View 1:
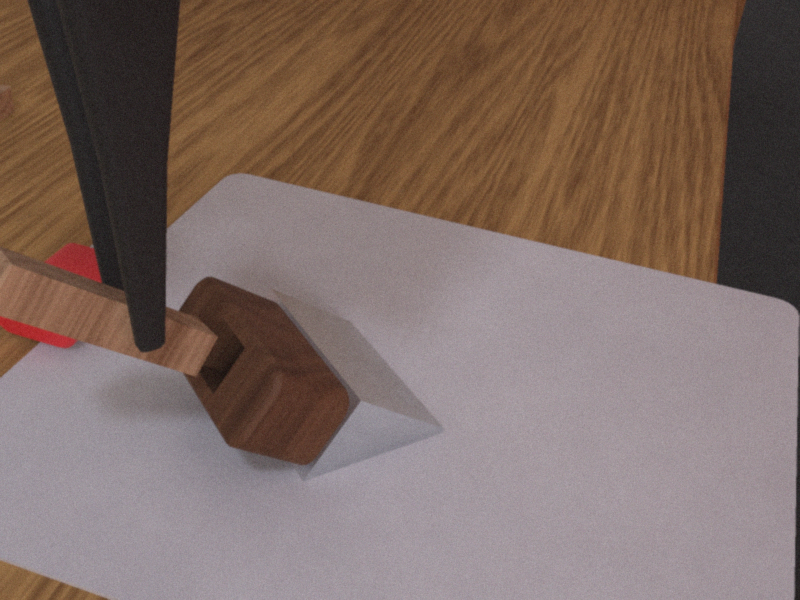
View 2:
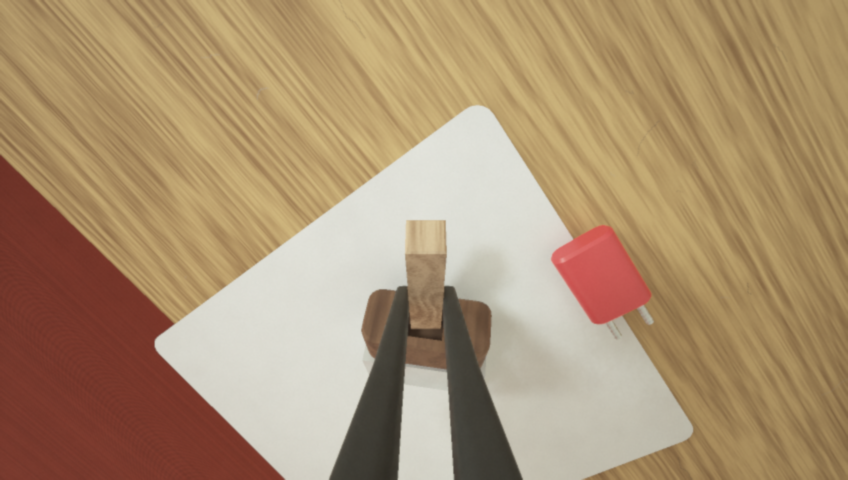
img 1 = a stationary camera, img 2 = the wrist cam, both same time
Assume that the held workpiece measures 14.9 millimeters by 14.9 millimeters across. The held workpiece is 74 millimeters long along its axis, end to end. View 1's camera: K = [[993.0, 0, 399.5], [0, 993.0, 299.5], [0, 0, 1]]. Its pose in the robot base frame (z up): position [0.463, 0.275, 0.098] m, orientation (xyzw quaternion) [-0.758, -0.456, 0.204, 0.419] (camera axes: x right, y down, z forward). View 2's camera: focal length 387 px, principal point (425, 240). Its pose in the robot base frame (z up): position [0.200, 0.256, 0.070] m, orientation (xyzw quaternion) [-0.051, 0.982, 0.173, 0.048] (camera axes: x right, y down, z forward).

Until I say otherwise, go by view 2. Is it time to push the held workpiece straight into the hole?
No. Turn the held workpiece 8.0 degrees clockwise, as seen from its rear end. Then slide it straight in.
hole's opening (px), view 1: (218, 355)
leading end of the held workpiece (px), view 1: (199, 347)
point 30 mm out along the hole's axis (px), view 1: (143, 330)
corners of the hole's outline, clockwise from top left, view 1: (222, 316), (245, 348), (213, 394), (192, 361)
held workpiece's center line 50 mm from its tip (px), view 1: (64, 302)
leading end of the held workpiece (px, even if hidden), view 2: (425, 315)
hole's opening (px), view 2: (425, 321)
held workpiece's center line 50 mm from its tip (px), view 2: (425, 267)
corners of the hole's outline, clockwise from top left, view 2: (411, 302), (445, 306), (441, 340), (405, 335)
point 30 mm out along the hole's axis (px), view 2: (426, 296)
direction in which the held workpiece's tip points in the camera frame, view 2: [0.00, 0.55, 0.83]
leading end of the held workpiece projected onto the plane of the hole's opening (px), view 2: (425, 321)
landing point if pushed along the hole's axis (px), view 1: (218, 354)
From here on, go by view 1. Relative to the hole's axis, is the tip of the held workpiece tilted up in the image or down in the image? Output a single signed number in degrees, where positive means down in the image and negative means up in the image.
0.0
